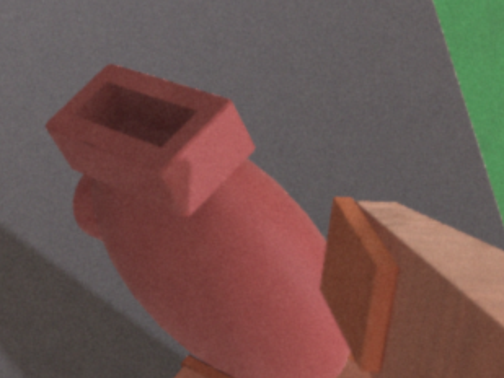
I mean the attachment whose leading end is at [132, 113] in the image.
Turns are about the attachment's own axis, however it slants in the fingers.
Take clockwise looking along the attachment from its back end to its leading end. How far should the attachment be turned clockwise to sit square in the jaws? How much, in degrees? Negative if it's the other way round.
3
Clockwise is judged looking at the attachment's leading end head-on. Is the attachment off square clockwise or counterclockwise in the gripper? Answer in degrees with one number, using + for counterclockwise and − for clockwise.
-3
